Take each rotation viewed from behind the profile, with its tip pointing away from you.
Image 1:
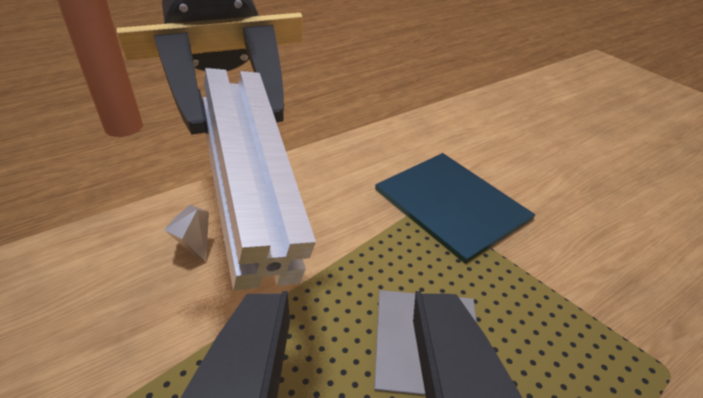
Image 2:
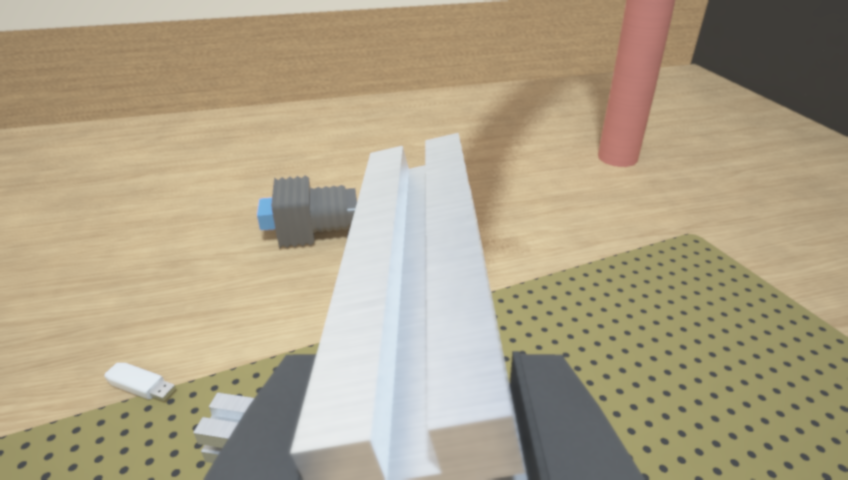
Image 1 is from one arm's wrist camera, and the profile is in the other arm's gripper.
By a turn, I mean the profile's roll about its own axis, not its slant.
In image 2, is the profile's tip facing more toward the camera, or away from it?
Away
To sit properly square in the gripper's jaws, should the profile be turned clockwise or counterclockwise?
Clockwise
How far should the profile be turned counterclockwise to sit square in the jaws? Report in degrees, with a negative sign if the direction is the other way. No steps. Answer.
-13
